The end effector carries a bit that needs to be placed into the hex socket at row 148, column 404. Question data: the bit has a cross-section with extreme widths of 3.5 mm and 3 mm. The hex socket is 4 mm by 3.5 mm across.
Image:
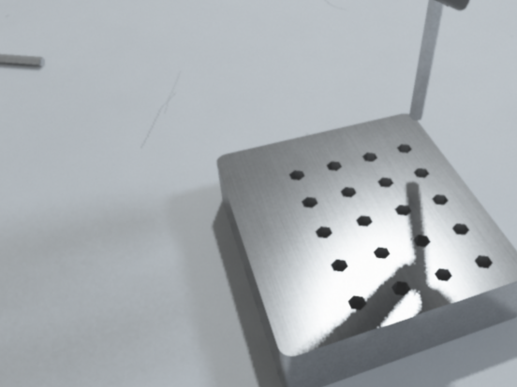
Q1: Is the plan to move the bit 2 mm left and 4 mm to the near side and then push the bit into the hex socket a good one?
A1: No. That move goes the wrong way. Swing the bit's rear end 4° left and 8° to the far side, pivoting on its bottom. Roll it 19° clockwise, as seen from its rear end. Shift the bit 2 mm left and 4 mm to the far side. Then push it straight in.
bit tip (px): (415, 116)
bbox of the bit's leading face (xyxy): [409, 112, 422, 121]
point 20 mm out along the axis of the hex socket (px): (408, 84)
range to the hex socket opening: 17.3 cm
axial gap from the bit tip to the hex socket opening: 14 mm
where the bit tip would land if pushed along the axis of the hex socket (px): (412, 159)
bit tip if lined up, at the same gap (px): (407, 105)
